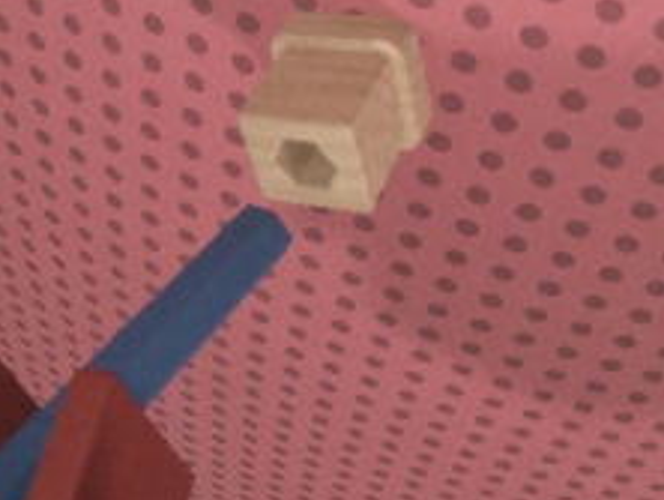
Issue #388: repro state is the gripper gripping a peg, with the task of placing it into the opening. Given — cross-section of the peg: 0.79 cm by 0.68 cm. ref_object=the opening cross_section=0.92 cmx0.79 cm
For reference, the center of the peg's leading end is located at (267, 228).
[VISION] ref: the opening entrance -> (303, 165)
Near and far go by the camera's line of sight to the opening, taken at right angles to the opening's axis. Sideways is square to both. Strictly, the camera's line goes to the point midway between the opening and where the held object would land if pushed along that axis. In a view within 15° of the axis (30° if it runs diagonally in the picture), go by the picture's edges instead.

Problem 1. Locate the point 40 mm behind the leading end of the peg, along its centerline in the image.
(56, 450)
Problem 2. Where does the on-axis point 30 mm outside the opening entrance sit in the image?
(206, 337)
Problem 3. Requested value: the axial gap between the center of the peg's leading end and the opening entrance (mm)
12.0 mm
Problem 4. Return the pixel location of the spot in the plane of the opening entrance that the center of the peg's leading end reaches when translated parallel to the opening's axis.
(303, 165)
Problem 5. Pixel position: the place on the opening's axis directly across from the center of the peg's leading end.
(267, 228)
